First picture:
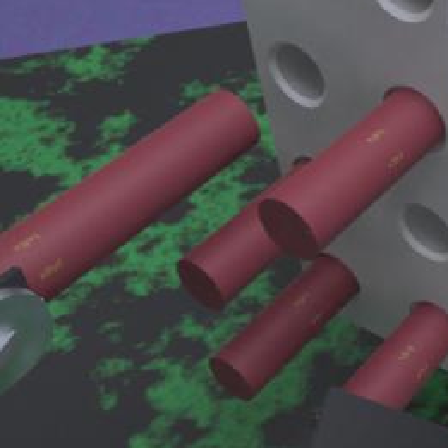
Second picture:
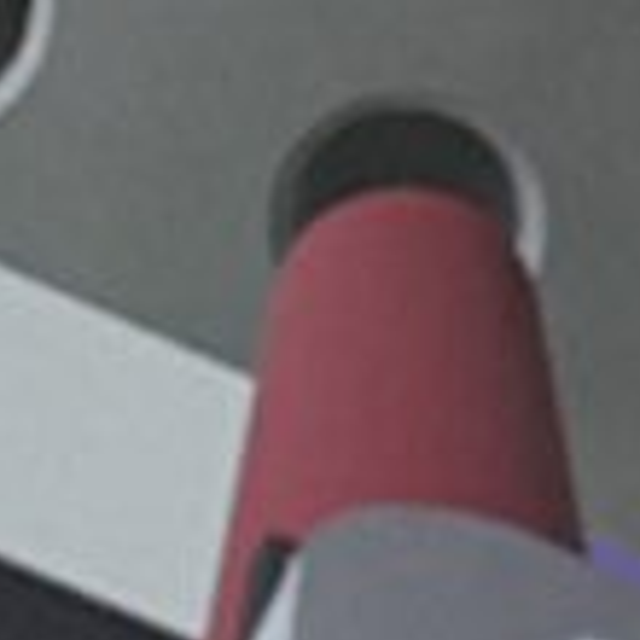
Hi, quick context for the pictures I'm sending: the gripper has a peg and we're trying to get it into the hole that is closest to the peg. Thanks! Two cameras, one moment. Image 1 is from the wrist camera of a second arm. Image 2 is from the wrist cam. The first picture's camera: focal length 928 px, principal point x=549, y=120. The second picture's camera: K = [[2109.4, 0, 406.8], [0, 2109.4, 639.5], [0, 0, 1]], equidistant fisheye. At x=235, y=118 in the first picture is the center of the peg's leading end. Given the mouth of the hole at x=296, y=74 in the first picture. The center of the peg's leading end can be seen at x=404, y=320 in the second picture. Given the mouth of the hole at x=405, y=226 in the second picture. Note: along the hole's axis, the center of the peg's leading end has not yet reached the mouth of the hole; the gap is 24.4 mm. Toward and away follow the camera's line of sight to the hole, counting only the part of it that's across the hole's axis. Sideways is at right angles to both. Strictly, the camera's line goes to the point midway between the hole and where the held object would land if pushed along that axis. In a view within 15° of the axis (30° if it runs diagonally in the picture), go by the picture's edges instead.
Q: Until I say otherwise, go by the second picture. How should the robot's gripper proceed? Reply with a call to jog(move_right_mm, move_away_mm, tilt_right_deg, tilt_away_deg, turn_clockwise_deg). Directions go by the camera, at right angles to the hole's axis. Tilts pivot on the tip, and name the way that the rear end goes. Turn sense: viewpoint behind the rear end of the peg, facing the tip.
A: jog(0.0, 0.0, 0, 0, 0)
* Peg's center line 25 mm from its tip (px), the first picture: x=163, y=170
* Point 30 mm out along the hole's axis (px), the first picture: x=219, y=129
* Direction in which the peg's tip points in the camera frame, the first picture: [0.50, -0.52, 0.69]
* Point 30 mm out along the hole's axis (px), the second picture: x=404, y=347
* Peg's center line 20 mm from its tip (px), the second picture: x=404, y=424
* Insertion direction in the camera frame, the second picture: [0.00, -0.45, 0.89]
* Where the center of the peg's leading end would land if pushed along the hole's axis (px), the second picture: x=405, y=226
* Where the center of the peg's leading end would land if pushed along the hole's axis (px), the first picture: x=296, y=74
